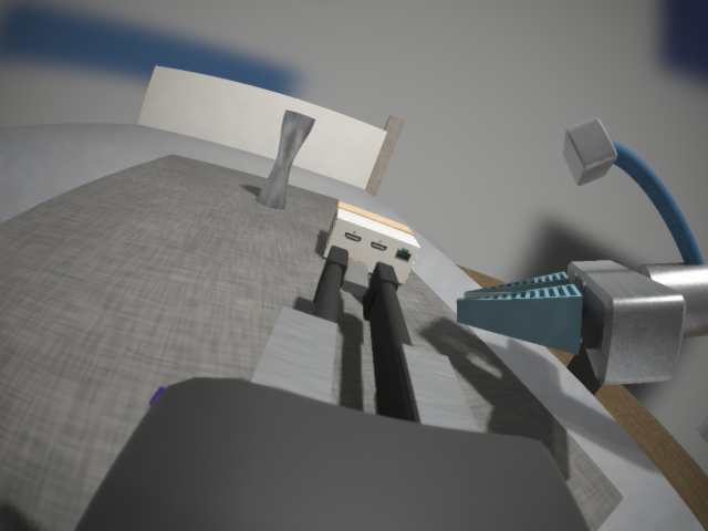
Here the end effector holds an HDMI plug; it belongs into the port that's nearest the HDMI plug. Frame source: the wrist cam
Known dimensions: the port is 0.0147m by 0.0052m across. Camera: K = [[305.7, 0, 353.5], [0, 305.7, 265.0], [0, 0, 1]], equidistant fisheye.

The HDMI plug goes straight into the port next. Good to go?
Yes. It's lined up and straight, so guide it straight in.
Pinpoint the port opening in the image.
(352, 237)
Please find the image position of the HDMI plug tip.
(353, 261)
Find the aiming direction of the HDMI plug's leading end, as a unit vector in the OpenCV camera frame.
[-0.02, -0.34, 0.94]
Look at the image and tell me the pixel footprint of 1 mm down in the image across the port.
1.1
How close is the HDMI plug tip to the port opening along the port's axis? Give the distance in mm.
Hard to tell from nearly end-on: about 49 to 77 mm. A side view would help.
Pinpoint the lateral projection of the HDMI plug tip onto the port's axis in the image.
(353, 260)
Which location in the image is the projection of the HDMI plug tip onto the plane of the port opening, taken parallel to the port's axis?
(352, 237)
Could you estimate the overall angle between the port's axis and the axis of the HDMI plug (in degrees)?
1°
